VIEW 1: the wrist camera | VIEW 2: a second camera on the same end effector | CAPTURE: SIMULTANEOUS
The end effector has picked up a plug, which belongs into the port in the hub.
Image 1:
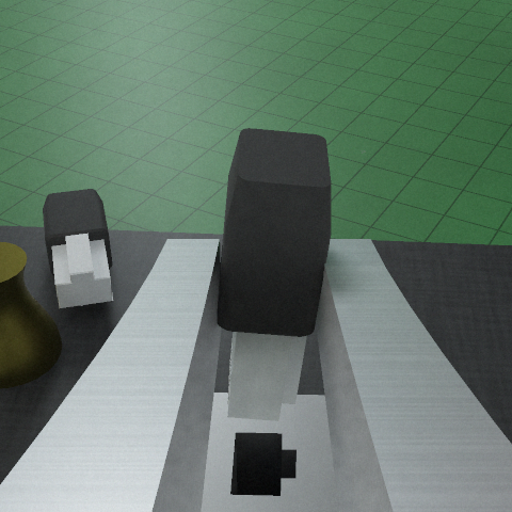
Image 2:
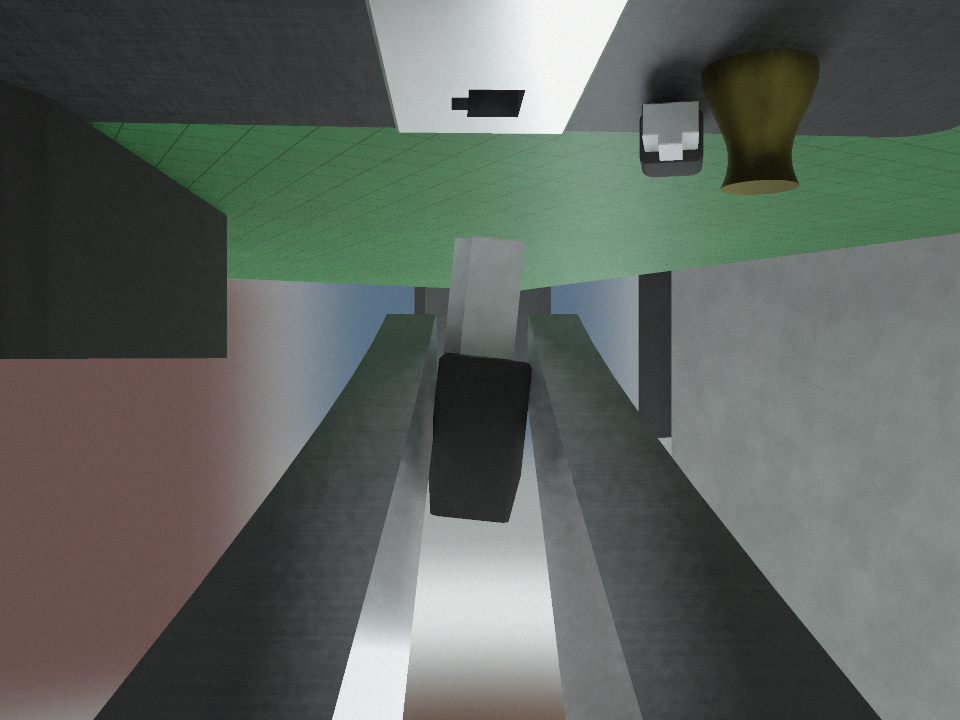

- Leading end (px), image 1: (253, 389)
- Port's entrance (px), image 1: (257, 462)
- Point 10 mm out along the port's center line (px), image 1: (256, 415)
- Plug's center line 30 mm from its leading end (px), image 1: (278, 195)
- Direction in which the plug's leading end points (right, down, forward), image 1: [-0.10, 0.80, 0.59]
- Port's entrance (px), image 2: (494, 104)
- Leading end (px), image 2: (497, 243)
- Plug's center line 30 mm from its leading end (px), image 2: (473, 472)
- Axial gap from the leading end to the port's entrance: 19.5 mm
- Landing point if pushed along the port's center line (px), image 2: (497, 93)
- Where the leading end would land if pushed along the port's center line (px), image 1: (254, 486)
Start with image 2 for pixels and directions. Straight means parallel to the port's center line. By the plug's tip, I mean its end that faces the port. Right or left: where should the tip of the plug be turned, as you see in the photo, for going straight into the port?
left
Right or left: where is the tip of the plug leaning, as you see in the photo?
right
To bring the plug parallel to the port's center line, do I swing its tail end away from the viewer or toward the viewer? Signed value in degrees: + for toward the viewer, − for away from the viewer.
+1
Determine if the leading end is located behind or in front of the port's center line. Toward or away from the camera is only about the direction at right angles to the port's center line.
In front
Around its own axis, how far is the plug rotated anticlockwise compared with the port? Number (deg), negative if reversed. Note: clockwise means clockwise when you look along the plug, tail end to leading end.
+2
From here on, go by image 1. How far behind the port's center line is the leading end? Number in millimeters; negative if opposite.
-4.5
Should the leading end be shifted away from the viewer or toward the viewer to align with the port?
Away
